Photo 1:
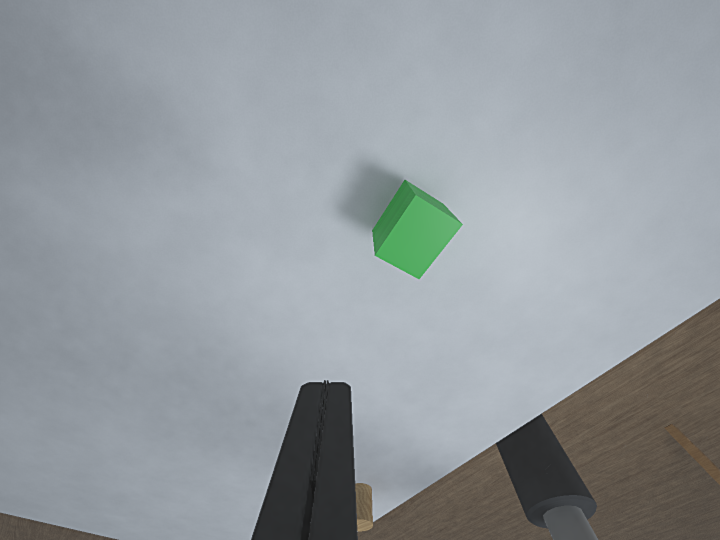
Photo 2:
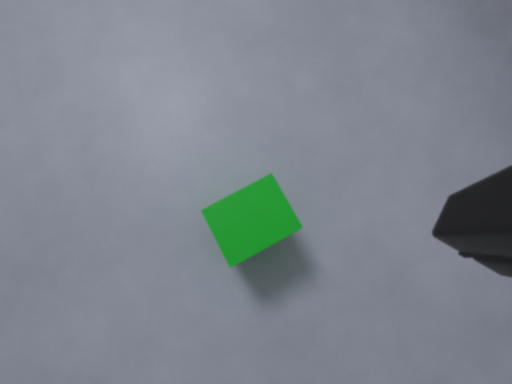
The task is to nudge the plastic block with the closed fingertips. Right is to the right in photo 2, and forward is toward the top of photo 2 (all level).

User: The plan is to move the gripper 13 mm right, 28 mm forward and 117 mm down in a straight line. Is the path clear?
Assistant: Yes
